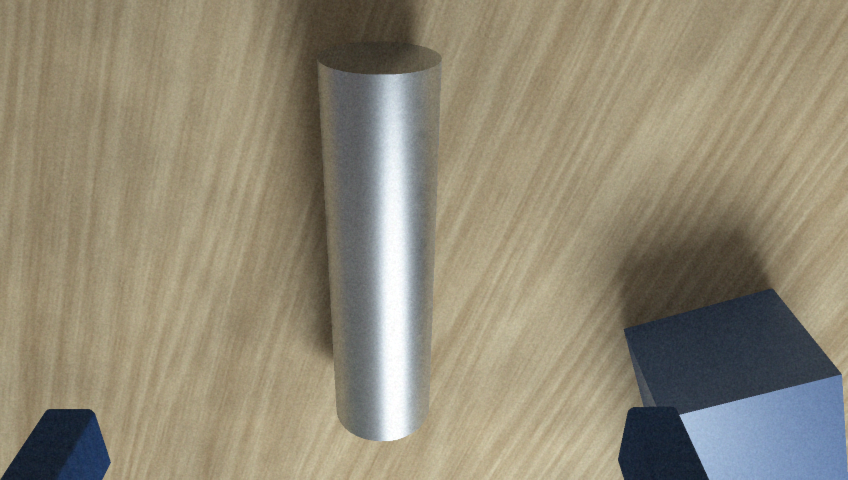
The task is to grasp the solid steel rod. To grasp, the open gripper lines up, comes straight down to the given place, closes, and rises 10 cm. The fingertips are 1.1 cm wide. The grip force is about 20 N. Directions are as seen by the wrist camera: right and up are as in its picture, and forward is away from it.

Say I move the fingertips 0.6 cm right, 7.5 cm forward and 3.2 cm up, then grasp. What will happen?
It's held firmly, and lifts cleanly.
